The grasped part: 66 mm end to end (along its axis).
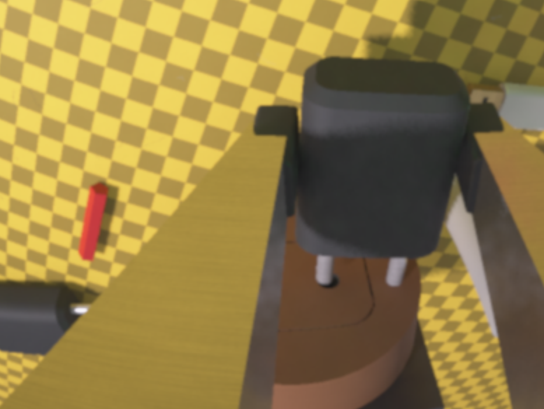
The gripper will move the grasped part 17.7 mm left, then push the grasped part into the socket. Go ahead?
No. Tilt the grasped part's back end 4 deg left, pivoting on its leading end. Roll it 7 deg counterclockwise, as seen from its back end. Then make that move, and push it straight in.
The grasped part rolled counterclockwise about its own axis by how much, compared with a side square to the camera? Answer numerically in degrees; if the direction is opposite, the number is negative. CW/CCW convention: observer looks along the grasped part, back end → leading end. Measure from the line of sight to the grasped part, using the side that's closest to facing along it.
8
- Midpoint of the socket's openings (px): (294, 283)
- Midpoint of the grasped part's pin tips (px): (359, 280)
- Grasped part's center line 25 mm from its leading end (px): (368, 216)
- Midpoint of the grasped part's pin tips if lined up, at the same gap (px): (294, 280)
